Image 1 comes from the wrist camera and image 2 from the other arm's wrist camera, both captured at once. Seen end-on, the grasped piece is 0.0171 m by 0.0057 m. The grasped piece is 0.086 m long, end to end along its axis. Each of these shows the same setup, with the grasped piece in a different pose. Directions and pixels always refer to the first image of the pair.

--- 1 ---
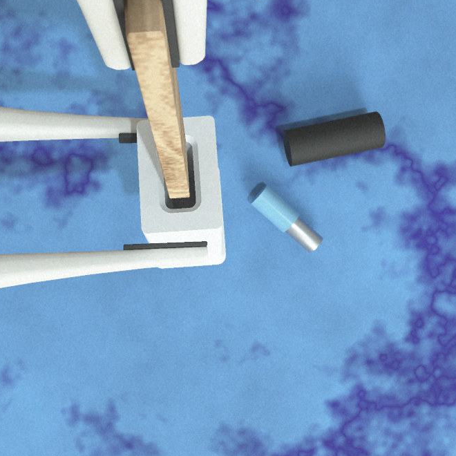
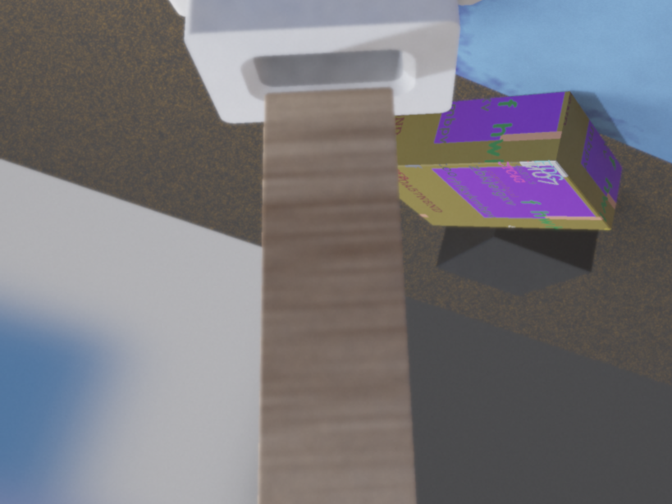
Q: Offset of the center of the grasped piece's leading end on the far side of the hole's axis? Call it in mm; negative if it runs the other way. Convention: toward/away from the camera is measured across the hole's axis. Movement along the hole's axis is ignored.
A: 0
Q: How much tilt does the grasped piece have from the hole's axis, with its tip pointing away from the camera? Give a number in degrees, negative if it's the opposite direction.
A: 0.0
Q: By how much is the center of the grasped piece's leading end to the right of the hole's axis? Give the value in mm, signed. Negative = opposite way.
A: 0
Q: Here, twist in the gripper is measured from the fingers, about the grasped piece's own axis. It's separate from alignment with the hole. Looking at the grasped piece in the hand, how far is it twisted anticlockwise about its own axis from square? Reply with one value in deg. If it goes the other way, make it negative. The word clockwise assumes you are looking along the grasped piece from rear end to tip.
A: 0.0
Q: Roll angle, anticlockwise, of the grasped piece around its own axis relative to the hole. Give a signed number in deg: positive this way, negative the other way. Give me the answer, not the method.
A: 0.0
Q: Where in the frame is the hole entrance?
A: (178, 173)

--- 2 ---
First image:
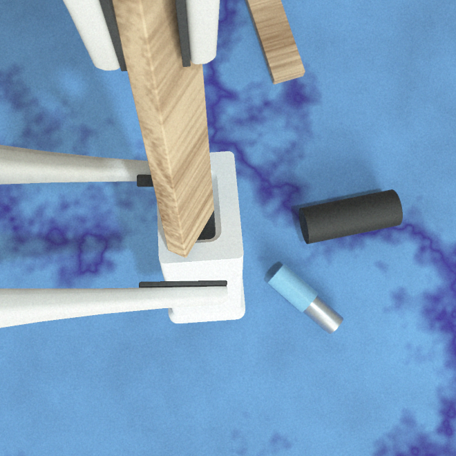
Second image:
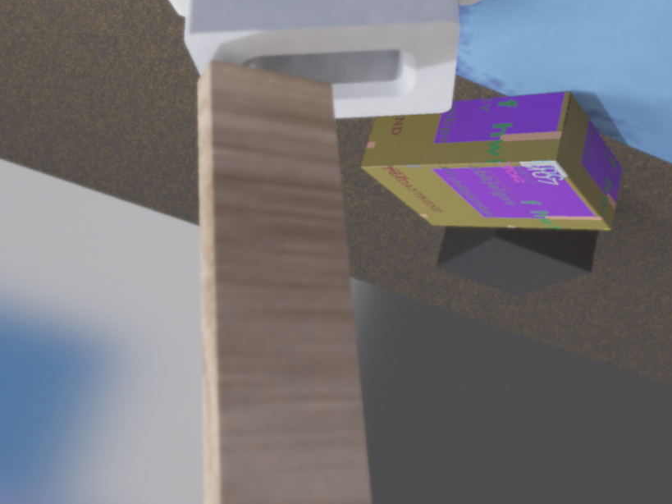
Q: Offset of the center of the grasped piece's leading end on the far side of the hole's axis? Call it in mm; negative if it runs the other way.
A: -8
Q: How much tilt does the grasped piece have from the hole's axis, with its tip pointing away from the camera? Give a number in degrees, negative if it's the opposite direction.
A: -3.7
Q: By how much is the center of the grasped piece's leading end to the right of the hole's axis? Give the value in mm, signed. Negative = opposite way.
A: -3
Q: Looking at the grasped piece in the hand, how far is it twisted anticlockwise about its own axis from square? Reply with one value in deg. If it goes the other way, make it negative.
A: -30.5
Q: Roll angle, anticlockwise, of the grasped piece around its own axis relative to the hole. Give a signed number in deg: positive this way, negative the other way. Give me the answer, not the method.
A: -30.4
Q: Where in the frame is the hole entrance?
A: (197, 205)

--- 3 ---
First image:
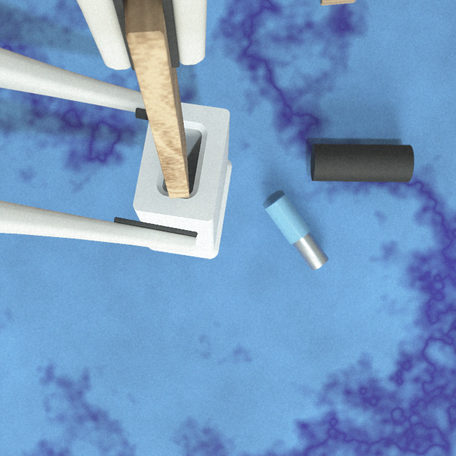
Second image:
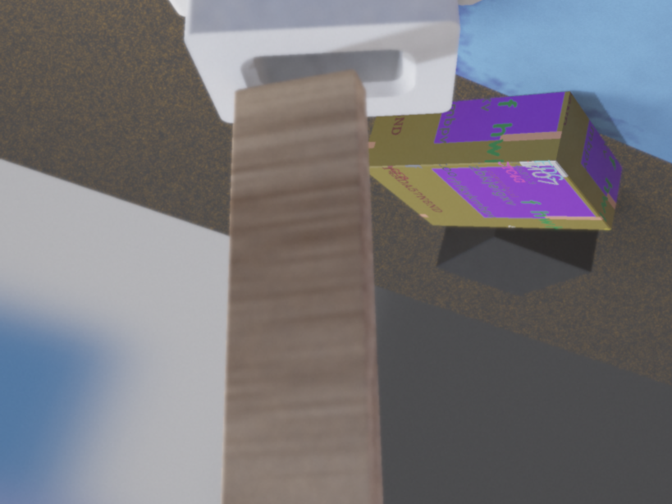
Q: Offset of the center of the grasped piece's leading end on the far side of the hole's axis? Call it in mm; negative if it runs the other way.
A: -4
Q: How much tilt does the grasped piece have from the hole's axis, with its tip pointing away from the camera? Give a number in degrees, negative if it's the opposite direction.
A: 0.0
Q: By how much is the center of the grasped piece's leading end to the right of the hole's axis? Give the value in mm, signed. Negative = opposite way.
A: -2
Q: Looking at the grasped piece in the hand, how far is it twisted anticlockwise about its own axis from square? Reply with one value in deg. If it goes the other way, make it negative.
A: -0.2
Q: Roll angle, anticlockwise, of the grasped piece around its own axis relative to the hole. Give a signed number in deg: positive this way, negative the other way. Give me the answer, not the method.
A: +12.8
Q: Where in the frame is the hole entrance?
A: (182, 158)
